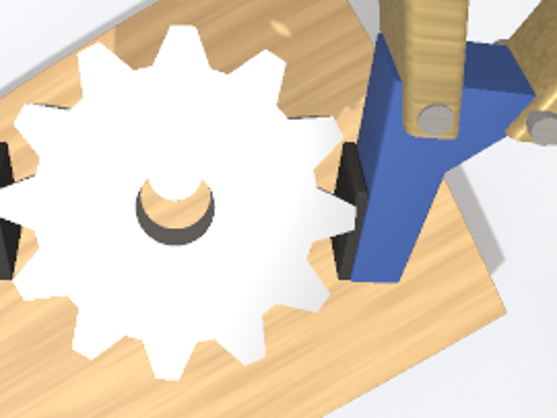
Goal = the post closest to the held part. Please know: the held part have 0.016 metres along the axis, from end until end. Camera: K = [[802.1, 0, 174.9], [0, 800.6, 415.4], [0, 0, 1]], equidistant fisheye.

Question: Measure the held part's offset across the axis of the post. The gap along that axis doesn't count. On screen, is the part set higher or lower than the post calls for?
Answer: lower
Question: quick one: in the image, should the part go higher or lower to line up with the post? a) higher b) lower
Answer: a
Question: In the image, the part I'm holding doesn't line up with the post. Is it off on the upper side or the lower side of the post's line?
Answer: lower
